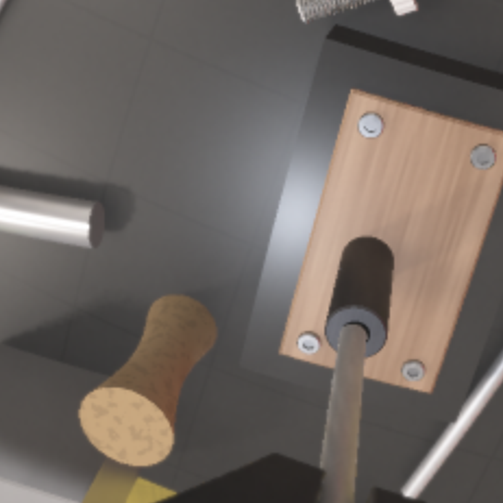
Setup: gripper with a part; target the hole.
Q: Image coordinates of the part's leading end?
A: (353, 335)
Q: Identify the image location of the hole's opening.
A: (355, 333)
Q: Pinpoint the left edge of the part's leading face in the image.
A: (339, 333)
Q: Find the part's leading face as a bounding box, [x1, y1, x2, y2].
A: [339, 324, 366, 347]
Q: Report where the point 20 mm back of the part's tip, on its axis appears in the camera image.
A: (345, 396)
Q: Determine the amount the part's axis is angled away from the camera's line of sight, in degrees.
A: 27
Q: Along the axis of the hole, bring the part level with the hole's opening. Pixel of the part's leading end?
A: (353, 331)
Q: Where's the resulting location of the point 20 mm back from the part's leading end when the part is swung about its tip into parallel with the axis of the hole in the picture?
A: (342, 401)
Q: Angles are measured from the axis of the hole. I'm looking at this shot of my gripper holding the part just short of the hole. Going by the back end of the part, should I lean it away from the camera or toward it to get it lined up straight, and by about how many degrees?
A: Away from the camera, 3°
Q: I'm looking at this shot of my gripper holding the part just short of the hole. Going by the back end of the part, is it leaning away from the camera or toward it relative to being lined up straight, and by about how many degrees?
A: Toward the camera, 3°
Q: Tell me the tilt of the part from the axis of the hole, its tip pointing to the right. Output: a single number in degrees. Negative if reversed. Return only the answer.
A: -1
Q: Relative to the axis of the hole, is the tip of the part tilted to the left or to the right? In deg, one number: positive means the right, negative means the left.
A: -1
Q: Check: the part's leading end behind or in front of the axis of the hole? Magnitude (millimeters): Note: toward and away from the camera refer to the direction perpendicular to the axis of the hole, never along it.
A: 0 mm
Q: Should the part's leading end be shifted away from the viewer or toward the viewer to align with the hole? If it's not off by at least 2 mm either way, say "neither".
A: neither
